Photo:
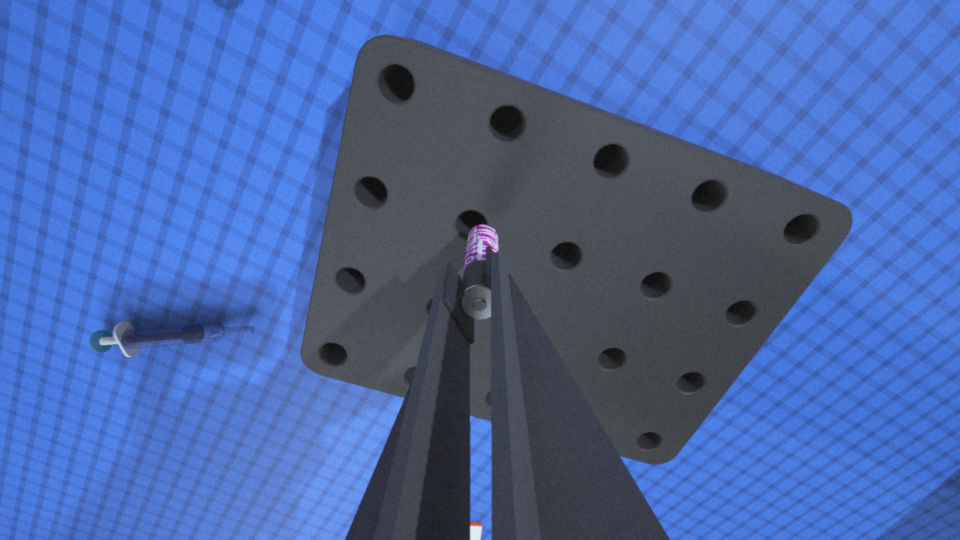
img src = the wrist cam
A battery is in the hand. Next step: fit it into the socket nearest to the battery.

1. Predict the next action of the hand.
Move the battery 5 mm left and 1 mm closer to the camera. Then slide it straight in.

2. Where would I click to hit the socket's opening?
(471, 225)

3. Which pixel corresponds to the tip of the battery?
(482, 238)

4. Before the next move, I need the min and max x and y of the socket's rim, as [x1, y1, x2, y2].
[455, 210, 487, 240]

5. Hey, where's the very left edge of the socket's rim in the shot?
(455, 224)

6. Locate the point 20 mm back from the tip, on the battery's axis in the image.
(481, 263)

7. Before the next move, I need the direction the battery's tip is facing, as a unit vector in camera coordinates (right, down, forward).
[0.02, -0.45, 0.89]

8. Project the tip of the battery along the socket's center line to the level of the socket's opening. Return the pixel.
(483, 229)

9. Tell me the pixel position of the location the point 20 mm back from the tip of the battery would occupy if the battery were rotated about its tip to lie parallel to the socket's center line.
(481, 263)
